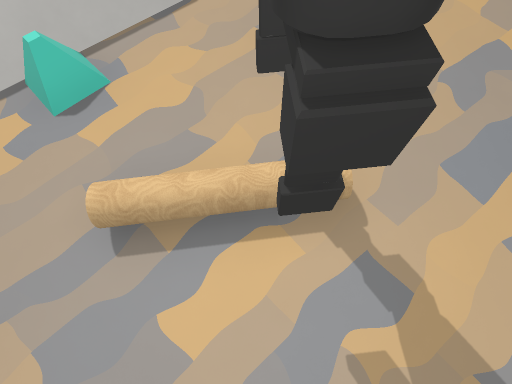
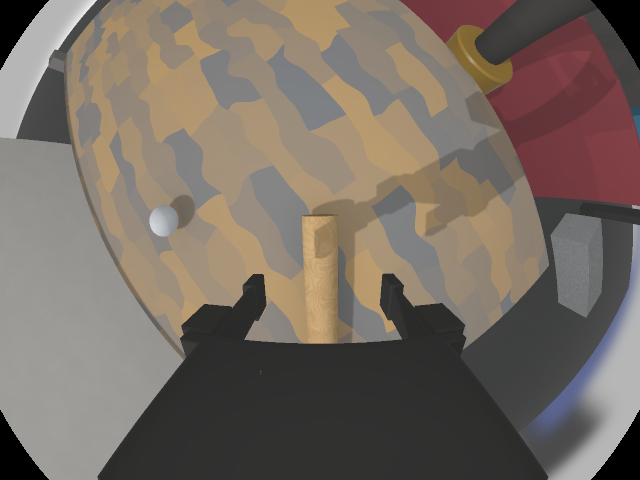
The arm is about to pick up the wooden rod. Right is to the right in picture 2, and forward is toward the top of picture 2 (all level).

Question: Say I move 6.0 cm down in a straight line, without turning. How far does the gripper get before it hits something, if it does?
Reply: All the way
